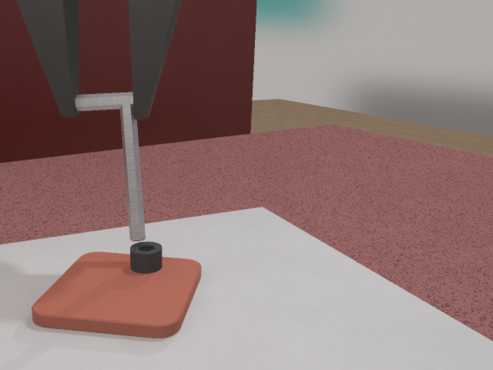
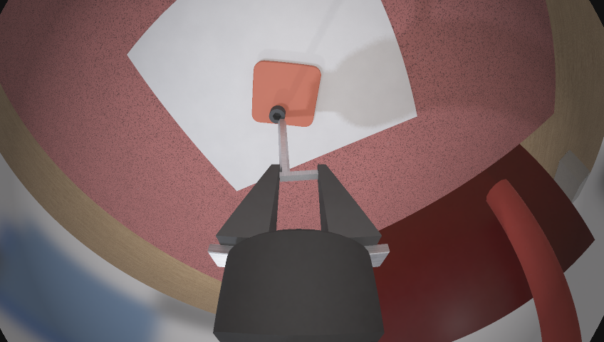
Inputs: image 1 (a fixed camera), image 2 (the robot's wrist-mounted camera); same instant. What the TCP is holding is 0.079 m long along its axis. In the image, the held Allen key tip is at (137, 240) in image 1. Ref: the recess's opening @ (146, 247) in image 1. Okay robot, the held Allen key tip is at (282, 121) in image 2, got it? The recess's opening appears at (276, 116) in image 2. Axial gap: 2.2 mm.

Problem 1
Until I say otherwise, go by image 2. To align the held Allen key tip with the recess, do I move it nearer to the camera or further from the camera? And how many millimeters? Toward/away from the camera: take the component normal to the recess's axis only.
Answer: nearer, 3.7 mm
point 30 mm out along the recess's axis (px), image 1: (145, 194)
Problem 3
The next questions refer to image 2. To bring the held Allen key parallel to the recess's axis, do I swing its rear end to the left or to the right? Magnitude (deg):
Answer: left, 7 degrees
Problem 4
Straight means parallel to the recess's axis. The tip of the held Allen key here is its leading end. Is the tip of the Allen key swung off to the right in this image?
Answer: No.
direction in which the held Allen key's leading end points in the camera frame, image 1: [0.05, 0.99, 0.11]
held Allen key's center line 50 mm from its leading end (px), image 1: (130, 148)
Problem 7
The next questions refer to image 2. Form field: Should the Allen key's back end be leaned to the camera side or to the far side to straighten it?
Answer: The back end should be leaned 9° to the camera side.
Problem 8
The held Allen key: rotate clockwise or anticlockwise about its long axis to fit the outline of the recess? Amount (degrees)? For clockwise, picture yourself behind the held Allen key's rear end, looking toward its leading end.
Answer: Unclear from this view: somewhere between 32 degrees clockwise and 3 degrees clockwise. A closer look or another angle would help.
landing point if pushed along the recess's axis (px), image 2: (282, 120)
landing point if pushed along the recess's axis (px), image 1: (137, 243)
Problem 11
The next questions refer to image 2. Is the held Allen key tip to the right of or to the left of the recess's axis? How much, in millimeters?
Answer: right, 6.2 mm
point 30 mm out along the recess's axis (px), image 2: (274, 129)
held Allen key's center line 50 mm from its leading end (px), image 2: (283, 154)
